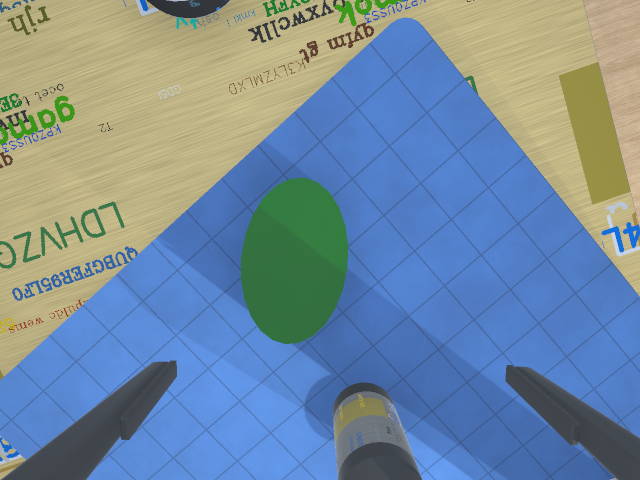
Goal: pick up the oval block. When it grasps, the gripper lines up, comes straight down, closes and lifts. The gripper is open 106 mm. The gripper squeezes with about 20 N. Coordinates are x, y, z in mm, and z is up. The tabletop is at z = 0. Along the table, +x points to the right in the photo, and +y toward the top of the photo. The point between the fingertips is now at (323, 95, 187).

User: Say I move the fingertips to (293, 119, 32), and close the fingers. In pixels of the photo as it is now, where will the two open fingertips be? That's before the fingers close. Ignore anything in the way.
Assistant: (209, 240) and (360, 242)

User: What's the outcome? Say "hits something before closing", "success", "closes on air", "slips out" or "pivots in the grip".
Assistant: success

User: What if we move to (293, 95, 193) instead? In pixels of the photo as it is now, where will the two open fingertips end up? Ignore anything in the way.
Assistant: (72, 377) and (418, 382)

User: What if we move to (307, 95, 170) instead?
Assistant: (149, 348) and (440, 352)

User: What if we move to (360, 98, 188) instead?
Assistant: (291, 360) and (620, 365)

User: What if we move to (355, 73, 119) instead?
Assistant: (291, 351) and (502, 354)
